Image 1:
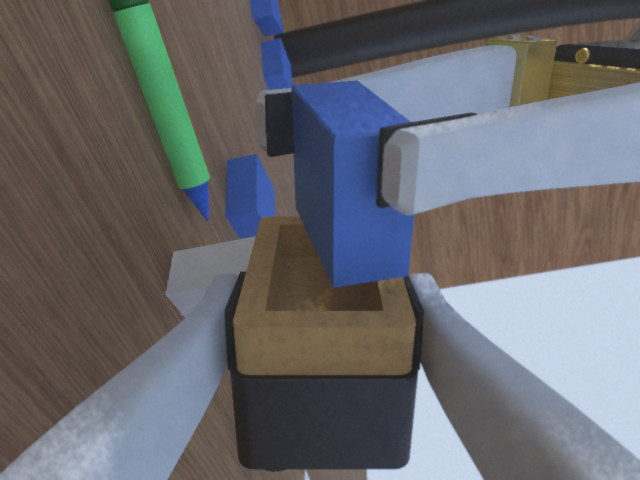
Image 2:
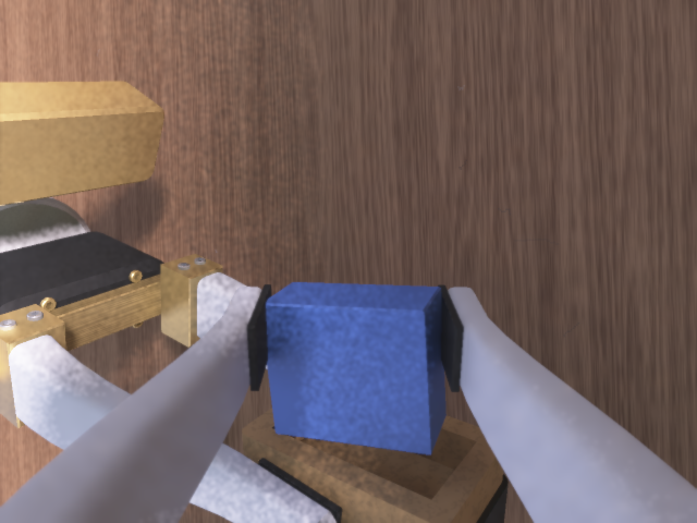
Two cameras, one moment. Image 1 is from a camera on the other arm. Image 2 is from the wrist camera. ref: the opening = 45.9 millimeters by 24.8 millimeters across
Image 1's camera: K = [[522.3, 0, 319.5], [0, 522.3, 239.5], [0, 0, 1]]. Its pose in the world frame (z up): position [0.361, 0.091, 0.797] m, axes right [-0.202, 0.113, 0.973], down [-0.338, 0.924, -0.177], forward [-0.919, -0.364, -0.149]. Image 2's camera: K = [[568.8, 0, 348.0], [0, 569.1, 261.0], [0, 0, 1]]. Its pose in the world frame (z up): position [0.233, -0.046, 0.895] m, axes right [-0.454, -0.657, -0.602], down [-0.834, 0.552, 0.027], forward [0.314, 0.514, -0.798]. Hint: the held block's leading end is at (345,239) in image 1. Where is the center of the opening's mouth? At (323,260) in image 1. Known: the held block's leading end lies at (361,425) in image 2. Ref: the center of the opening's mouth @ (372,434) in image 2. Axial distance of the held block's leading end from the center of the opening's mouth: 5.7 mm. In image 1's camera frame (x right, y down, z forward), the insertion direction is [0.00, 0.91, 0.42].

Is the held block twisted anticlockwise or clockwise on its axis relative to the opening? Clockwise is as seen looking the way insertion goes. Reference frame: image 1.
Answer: anticlockwise
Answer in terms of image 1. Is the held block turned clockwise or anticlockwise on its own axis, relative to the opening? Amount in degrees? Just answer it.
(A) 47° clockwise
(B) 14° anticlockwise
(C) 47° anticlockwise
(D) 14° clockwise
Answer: B
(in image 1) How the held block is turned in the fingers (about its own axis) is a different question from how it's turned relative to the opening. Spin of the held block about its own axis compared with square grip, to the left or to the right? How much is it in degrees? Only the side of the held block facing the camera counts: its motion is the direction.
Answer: left, 20°
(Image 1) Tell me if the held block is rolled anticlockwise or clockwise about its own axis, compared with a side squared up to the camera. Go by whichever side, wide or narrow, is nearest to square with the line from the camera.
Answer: anticlockwise
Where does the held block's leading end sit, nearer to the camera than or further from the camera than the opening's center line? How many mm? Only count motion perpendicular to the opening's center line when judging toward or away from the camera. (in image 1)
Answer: further, 0.4 mm
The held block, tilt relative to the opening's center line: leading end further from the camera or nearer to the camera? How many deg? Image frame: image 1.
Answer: further, 6°
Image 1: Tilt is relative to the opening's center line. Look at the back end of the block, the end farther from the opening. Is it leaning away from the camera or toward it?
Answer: Toward it
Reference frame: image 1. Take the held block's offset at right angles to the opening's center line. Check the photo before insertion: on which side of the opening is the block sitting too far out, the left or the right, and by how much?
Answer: The right, 5.4 mm
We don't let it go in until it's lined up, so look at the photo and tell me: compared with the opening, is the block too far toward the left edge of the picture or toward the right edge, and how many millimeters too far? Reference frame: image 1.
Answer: Toward the right edge, 5.4 mm
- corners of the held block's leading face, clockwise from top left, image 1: (297,209), (354,202), (405,276), (334,287)
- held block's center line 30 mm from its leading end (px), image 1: (348,120)
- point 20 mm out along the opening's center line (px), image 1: (323,184)
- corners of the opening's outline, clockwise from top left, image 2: (271,428), (328,386), (476,441), (431,499)
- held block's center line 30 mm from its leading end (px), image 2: (352,309)
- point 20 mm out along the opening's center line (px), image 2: (373,364)
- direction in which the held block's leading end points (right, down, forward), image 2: [0.08, 0.97, 0.25]
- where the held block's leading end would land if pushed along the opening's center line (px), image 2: (361,445)
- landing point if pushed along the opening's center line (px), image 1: (345,260)
